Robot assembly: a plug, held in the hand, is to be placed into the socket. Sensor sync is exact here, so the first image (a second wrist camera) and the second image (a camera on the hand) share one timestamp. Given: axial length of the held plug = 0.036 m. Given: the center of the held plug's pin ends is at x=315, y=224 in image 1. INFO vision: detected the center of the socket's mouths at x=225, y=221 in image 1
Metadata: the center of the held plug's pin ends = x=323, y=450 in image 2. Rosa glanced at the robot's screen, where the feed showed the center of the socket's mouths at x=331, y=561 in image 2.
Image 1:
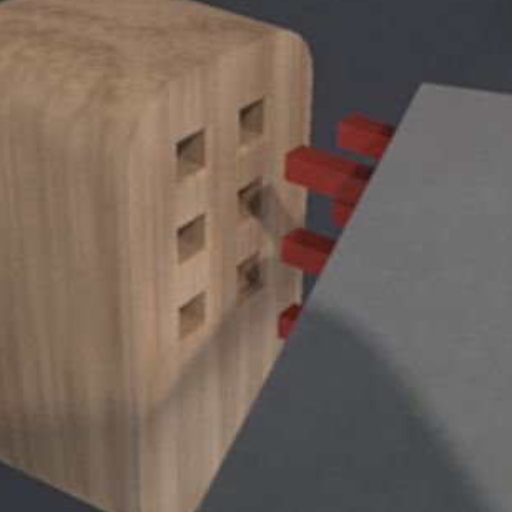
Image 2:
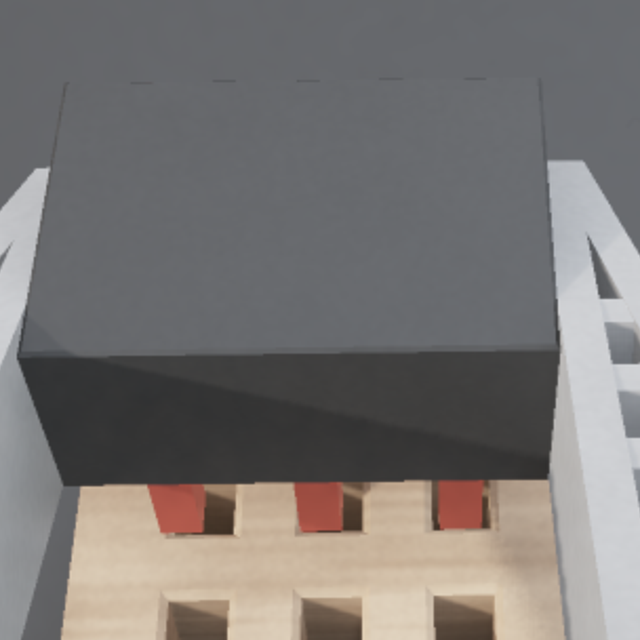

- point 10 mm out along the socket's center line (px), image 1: x=290, y=245
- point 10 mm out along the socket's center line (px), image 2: x=325, y=509
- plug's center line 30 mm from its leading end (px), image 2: x=301, y=251
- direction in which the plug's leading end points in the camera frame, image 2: [0.00, 0.64, 0.77]
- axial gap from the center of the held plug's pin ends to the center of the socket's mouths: 10.0 mm
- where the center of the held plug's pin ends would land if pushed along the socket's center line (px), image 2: x=329, y=504
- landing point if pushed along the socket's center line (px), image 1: x=252, y=201
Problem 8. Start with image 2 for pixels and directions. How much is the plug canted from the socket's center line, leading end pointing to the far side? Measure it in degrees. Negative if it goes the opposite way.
0
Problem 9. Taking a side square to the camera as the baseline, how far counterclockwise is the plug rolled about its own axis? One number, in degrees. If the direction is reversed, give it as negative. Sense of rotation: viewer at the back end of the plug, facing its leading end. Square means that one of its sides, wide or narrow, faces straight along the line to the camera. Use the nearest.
-7
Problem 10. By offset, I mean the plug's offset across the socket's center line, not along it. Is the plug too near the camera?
No
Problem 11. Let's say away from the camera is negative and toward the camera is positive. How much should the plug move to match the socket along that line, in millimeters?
+5.7 mm
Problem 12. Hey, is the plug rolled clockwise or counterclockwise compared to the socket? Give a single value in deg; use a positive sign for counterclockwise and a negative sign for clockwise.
0
